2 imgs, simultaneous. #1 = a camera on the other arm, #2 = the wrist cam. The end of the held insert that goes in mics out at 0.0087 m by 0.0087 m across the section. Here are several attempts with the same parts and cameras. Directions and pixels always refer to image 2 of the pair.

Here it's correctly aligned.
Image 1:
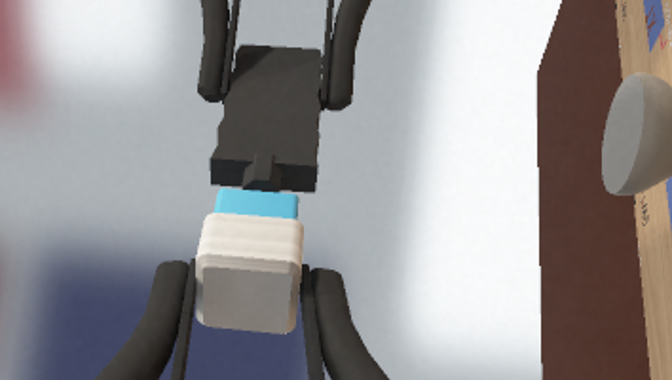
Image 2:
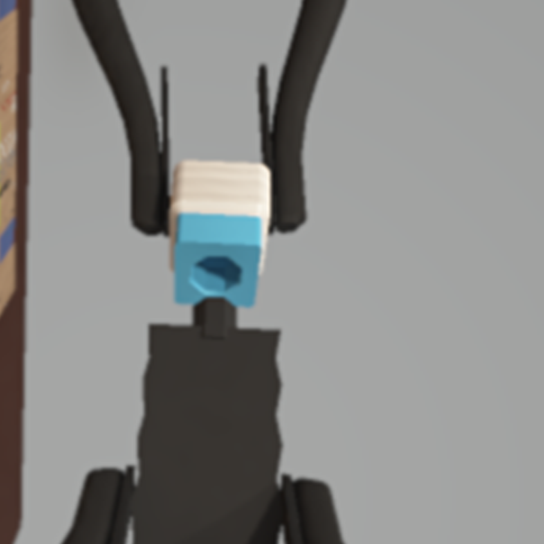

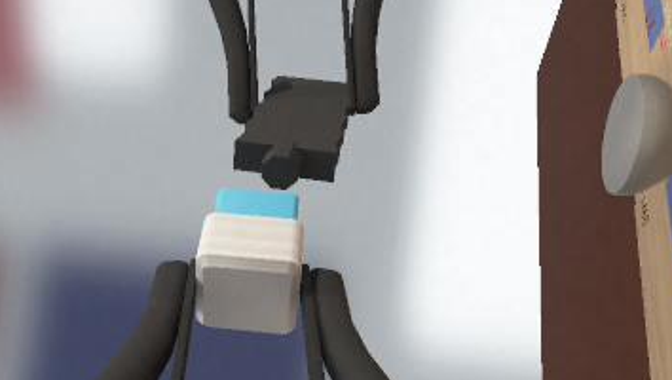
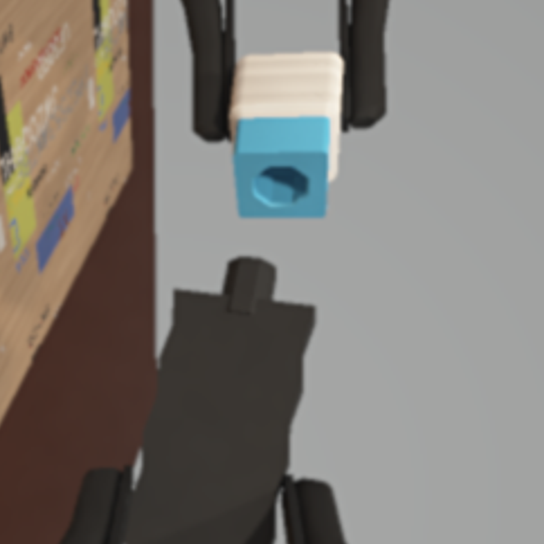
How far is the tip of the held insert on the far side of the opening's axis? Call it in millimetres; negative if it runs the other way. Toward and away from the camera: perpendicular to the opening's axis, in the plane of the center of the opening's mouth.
0.1

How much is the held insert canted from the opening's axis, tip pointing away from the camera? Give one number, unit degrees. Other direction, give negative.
-13
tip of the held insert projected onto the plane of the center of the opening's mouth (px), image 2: [261, 186]

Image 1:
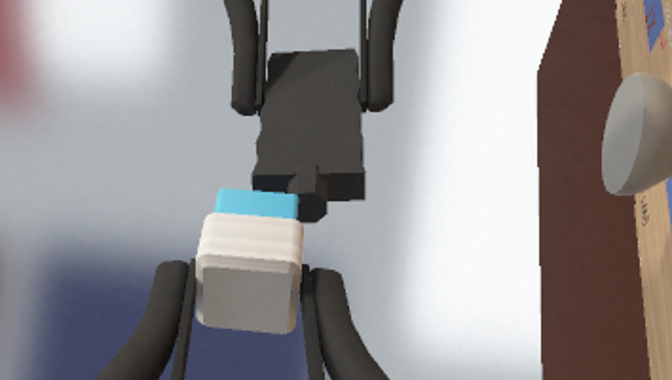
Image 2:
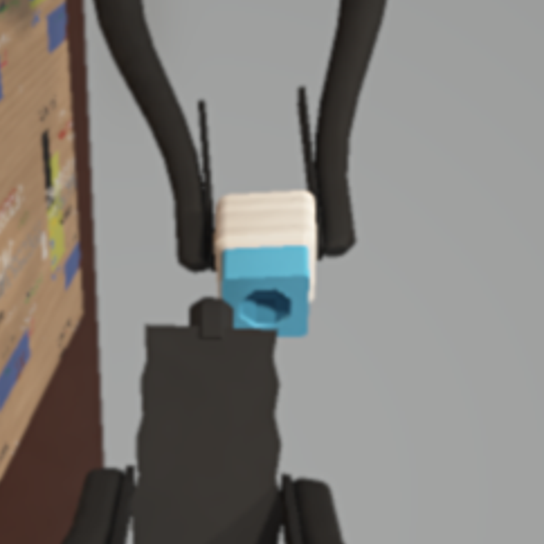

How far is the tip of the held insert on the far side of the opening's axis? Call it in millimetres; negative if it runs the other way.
-2.1

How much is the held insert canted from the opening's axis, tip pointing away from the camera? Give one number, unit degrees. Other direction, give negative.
0
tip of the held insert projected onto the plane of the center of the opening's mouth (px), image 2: [211, 301]

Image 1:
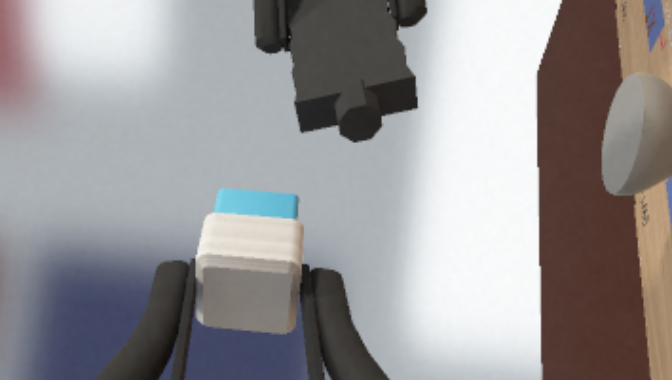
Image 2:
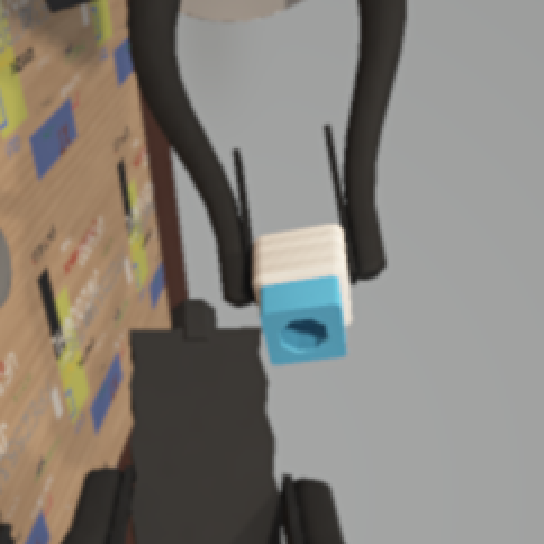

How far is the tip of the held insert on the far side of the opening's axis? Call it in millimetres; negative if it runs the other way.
-16.7

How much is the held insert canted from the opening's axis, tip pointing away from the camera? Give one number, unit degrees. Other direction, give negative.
1
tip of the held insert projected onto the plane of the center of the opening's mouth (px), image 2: [195, 281]

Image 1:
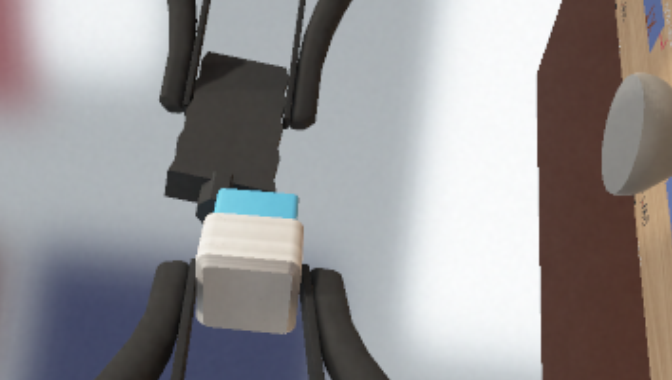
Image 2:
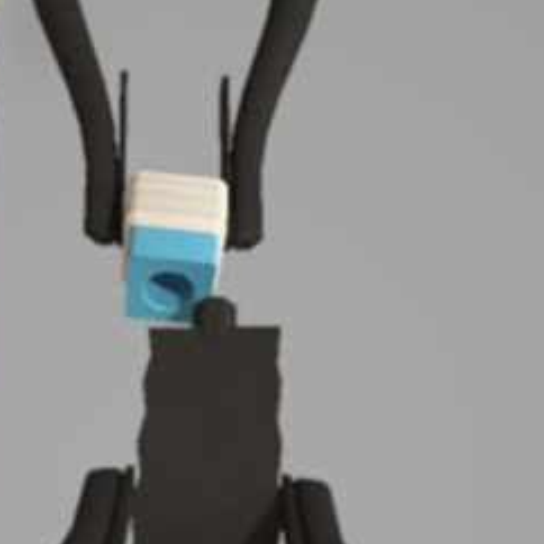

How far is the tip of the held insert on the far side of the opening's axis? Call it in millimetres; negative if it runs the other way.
1.7

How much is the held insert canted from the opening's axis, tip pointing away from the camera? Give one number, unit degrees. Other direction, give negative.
0
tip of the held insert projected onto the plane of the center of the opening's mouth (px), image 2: [216, 300]

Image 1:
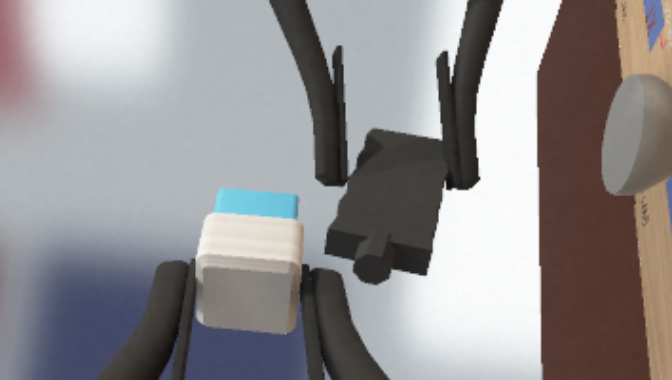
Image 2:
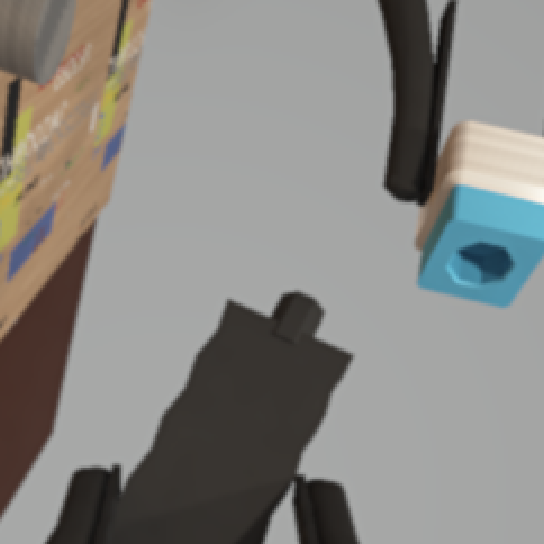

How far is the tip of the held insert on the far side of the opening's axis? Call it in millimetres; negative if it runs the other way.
9.9

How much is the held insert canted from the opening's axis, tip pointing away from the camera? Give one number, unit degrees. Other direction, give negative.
-4
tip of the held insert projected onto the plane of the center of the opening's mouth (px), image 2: [306, 287]
